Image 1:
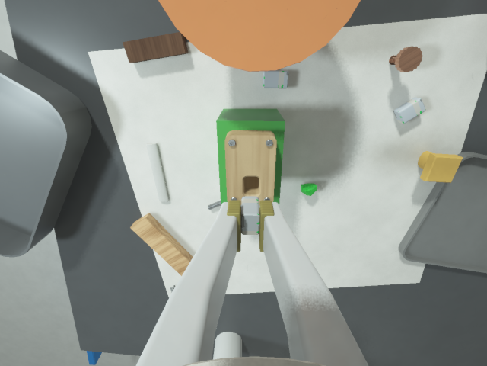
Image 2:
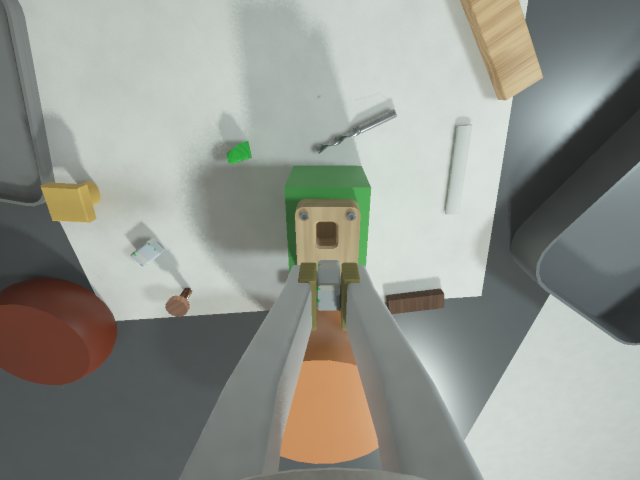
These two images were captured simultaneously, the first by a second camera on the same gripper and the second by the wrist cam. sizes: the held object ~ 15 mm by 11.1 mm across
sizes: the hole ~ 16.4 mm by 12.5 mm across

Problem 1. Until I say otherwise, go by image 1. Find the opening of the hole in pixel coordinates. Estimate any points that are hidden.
(251, 186)
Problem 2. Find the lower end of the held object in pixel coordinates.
(250, 205)
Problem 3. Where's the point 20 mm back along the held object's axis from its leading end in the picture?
(250, 223)
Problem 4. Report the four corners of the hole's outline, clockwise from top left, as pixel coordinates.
(243, 177), (259, 177), (259, 195), (243, 195)
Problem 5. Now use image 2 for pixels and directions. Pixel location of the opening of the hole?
(326, 234)
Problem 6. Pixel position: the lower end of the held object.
(328, 272)
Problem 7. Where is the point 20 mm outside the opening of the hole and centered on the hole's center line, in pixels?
(326, 250)
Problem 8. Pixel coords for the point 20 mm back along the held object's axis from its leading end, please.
(328, 295)
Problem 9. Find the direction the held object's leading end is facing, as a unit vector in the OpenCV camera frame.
[0.00, -0.44, 0.90]
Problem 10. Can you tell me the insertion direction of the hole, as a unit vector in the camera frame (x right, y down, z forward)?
[0.00, -0.44, 0.90]
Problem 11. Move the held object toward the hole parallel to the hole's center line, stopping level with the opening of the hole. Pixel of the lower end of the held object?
(328, 241)
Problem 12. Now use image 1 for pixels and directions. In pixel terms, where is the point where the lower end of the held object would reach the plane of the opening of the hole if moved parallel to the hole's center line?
(249, 182)
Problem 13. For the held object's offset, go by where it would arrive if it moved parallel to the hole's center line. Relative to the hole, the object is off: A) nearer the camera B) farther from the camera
A
